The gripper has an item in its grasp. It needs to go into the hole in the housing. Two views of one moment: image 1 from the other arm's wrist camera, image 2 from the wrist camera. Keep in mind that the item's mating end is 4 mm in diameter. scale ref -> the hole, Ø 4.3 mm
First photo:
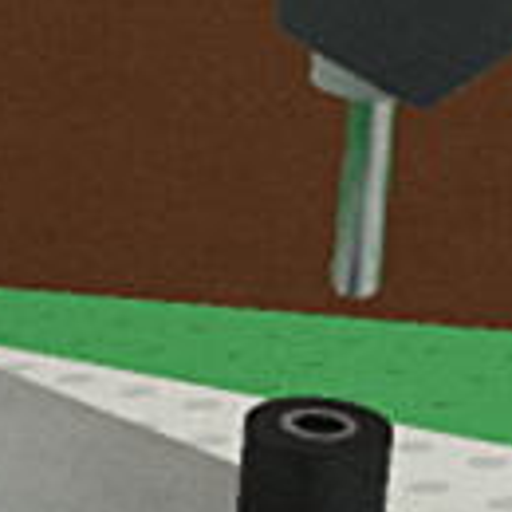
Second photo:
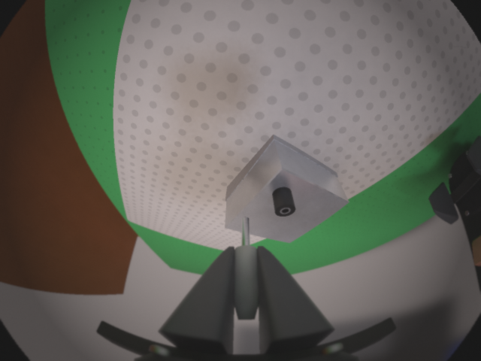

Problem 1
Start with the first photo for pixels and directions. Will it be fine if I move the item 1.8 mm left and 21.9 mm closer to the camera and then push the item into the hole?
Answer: Yes. It's already straight, so go ahead.
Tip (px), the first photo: [354, 291]
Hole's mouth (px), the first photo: [319, 424]
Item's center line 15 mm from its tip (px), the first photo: [371, 120]
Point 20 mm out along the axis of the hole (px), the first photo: [342, 177]
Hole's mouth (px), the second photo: [285, 210]
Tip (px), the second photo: [245, 218]
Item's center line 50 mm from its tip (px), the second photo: [246, 317]
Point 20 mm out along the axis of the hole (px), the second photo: [291, 244]
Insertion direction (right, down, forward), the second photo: [0.01, -0.70, 0.72]
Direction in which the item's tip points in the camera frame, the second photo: [0.01, -0.70, 0.72]
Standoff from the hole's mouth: 3.5 mm
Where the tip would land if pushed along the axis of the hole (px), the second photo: [245, 212]
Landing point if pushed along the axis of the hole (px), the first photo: [350, 330]
